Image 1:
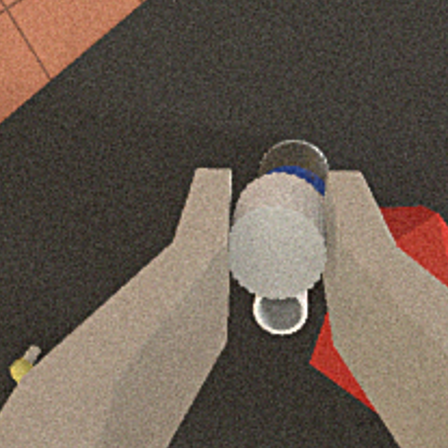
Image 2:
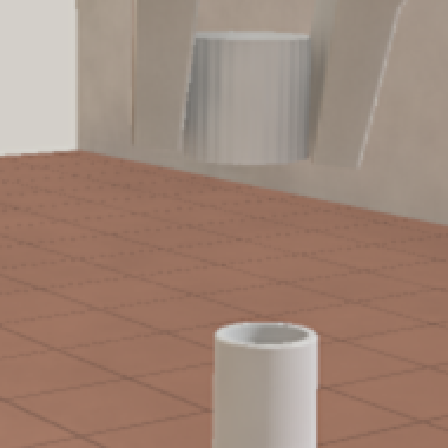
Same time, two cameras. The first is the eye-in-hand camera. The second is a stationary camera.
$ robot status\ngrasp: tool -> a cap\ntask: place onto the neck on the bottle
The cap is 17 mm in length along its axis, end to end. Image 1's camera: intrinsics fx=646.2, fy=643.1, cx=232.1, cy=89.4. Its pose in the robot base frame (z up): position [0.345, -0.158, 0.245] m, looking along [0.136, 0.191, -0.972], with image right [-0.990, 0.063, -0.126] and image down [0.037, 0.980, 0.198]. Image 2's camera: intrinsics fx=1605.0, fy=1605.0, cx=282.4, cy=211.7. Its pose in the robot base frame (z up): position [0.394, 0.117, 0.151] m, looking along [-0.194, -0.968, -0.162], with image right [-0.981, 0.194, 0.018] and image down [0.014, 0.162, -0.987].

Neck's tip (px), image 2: [266, 333]
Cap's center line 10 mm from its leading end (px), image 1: [277, 236]
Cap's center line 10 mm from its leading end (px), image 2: [246, 85]

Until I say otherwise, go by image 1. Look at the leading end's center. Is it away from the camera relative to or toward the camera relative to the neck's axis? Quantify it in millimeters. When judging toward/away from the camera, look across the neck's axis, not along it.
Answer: 32 mm toward

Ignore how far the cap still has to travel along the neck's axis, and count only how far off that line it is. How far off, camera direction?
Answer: 32 mm too close to the camera.
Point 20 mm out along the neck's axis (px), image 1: [274, 361]
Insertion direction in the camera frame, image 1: [0.13, -0.20, 0.97]
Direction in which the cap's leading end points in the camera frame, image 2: [-0.02, 0.98, 0.18]
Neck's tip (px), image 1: [280, 310]

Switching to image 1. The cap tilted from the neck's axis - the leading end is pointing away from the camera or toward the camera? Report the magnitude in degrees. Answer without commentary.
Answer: 1° toward
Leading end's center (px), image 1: [280, 214]
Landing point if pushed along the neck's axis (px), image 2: [243, 281]
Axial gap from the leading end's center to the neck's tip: 18 mm
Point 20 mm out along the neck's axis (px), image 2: [268, 176]
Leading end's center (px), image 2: [245, 155]
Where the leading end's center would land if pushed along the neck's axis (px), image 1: [284, 183]
